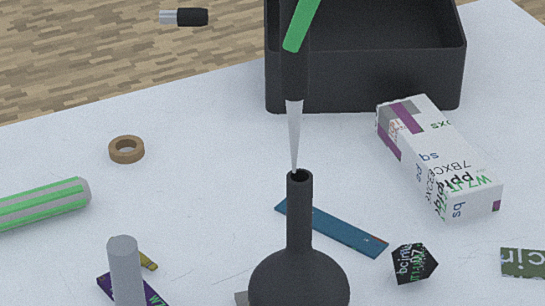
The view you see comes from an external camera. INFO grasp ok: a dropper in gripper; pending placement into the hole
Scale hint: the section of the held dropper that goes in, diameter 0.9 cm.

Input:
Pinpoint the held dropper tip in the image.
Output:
[294, 172]
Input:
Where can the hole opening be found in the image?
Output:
[299, 176]
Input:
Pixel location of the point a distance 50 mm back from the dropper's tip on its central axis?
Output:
[294, 90]
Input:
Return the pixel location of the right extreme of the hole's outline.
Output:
[309, 176]
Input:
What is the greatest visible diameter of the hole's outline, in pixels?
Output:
19 px
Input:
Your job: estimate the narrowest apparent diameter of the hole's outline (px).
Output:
12 px
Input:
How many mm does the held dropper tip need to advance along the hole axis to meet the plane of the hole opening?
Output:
2 mm
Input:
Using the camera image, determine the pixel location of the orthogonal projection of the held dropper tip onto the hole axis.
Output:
[299, 172]
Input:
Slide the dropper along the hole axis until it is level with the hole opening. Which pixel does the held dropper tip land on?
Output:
[294, 175]
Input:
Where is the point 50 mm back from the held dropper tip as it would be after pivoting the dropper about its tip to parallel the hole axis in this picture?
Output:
[294, 90]
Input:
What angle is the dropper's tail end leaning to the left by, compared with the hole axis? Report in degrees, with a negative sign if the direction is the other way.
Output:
0
